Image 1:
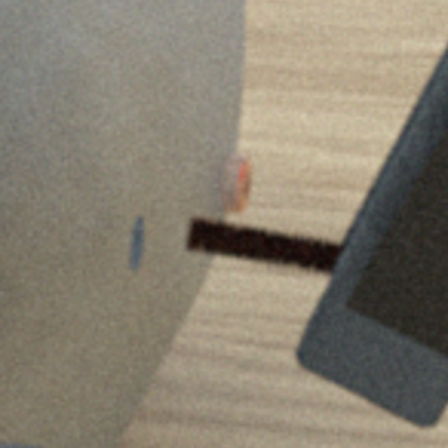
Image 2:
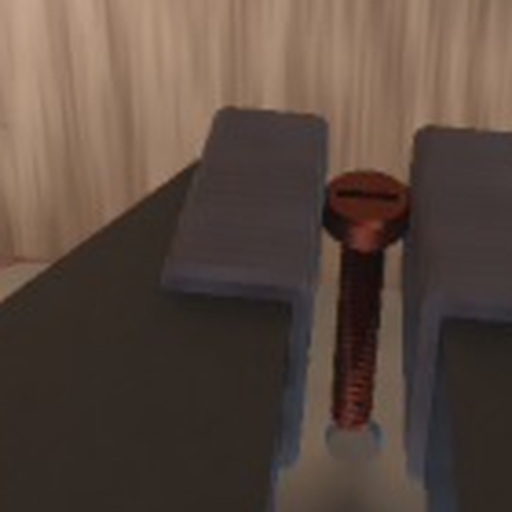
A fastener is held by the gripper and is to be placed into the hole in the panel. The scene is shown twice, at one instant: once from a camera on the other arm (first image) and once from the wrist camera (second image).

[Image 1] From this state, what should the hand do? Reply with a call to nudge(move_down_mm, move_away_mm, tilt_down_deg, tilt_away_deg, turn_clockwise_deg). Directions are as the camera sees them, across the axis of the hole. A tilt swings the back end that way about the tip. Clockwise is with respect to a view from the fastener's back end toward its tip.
nudge(1.2, 0.0, -3, -3, 0)
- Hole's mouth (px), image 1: (137, 243)
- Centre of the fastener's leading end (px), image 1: (189, 233)
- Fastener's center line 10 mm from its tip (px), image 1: (322, 256)
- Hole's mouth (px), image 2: (354, 438)
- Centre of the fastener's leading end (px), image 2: (350, 415)
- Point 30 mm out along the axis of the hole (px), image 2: (390, 125)
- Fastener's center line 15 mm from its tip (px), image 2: (363, 252)
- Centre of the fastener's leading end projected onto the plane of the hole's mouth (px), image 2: (346, 451)
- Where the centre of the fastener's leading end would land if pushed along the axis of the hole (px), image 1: (138, 227)
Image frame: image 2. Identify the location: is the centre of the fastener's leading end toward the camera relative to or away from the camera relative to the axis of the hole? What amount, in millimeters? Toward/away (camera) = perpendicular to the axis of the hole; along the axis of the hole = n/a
Toward, 1 mm
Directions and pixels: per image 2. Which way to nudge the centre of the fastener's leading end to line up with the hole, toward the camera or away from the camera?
Away
